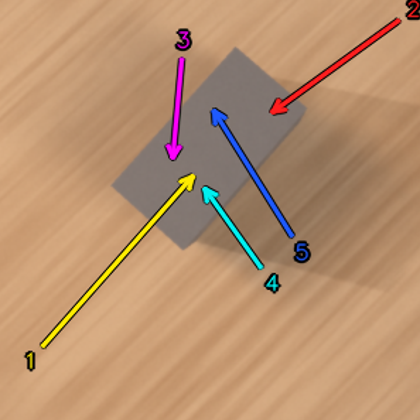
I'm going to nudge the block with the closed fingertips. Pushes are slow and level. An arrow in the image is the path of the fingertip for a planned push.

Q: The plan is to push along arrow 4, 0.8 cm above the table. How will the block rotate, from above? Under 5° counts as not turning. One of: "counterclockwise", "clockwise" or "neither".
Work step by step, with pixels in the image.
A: The push goes from (260, 267) to (205, 188).
In the image, it goes mostly up.
The center of mass is at (214, 151).
The push's line passes left of the center of mass.
Pushing up, left of the center of mass, turns it clockwise.
Answer: clockwise
